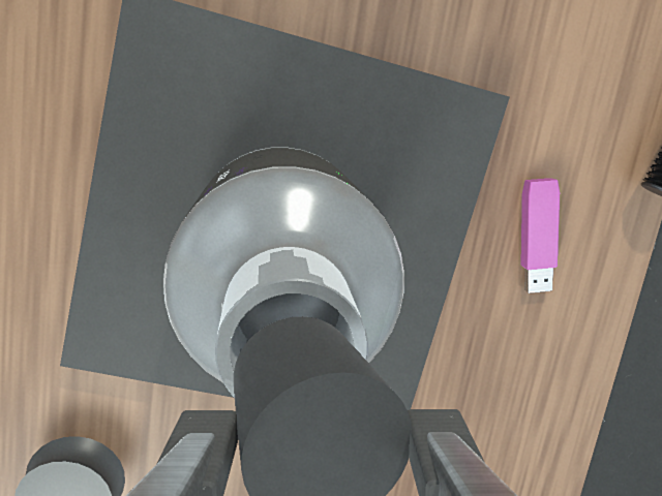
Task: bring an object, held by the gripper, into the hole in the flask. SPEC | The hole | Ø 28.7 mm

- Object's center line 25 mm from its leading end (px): [324, 441]
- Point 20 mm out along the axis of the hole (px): [296, 394]
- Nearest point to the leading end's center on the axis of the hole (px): [294, 373]
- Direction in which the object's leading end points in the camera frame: [-0.27, -0.27, 0.92]
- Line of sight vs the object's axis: 31°
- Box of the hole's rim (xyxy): [230, 293, 353, 408]
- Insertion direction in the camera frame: [-0.10, -0.25, 0.96]
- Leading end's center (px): [294, 373]
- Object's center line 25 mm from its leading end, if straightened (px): [301, 438]
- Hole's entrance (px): [292, 352]
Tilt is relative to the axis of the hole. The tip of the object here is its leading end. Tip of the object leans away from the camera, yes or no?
No
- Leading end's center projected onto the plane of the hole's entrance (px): [292, 352]
